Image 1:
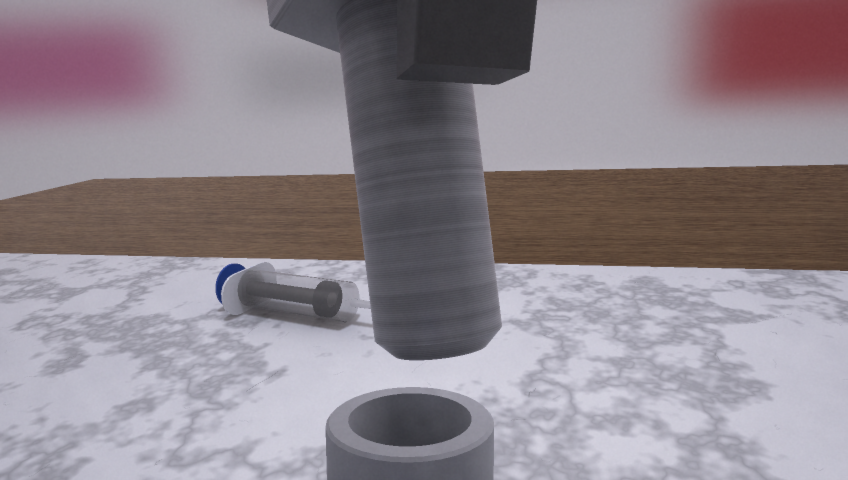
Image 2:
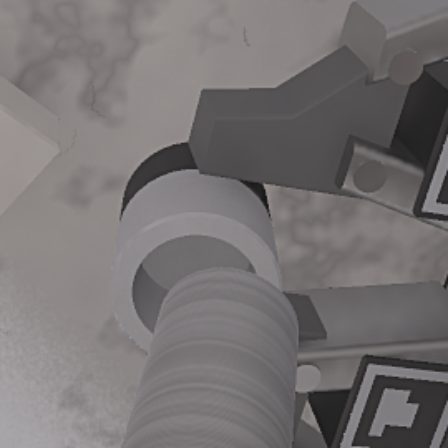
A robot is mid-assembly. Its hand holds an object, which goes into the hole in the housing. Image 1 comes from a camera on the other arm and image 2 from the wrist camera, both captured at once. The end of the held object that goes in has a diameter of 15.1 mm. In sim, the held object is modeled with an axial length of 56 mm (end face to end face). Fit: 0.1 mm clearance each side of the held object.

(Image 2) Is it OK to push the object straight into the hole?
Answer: No. Swing the object's tail end 9° right and 4° closer to the camera, pivoting on its tip. Shift the object 3.8 mm left and 2.7 mm farther from the camera. Then push it straight in.
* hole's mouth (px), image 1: (410, 417)
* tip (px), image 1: (440, 349)
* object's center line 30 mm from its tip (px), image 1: (409, 96)
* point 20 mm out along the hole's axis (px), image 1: (408, 258)
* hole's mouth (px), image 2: (196, 292)
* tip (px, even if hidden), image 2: (230, 316)
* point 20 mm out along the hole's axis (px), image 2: (197, 399)
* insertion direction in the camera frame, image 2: [0.00, -0.28, 0.96]
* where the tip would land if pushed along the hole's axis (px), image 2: (226, 271)
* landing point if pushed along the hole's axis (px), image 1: (440, 427)
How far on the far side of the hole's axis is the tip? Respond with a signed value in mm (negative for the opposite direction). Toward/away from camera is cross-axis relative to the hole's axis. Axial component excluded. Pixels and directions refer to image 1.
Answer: -2.9
